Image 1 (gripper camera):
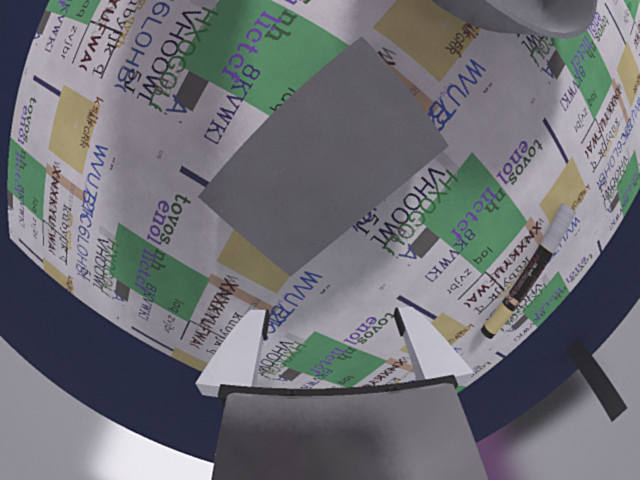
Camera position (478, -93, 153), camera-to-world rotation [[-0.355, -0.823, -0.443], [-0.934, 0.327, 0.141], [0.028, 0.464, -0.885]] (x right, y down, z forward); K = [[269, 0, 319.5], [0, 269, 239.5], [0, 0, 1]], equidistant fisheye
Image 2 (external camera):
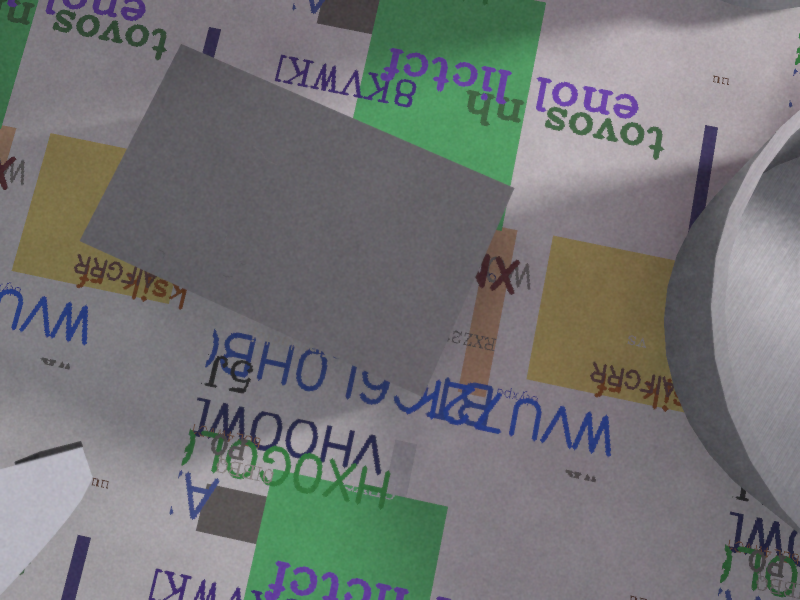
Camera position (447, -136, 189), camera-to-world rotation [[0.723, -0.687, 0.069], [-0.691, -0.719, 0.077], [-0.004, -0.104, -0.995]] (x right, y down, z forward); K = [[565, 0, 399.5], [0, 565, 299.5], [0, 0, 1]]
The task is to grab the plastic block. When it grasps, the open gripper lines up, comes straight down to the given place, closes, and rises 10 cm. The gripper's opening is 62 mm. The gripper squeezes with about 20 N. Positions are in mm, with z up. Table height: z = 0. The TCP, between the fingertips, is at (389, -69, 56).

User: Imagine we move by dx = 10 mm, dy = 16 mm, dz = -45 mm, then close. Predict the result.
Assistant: The fingers miss it, and close on air.

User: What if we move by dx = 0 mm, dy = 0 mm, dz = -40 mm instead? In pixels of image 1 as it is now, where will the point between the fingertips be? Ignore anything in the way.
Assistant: (328, 268)

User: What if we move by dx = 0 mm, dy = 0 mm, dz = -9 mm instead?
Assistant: (331, 301)
